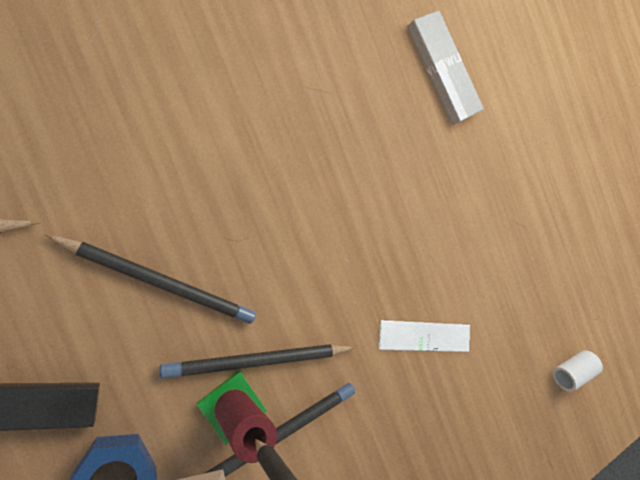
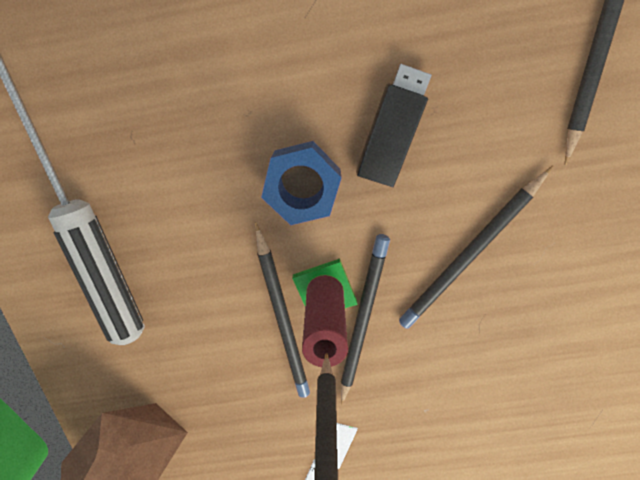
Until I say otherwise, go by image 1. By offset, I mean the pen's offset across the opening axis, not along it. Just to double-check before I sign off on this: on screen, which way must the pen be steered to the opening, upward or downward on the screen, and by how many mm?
Downward, 0.7 mm
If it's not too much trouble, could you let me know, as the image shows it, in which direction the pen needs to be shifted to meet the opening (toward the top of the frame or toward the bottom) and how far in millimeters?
Toward the bottom of the frame, 0.7 mm
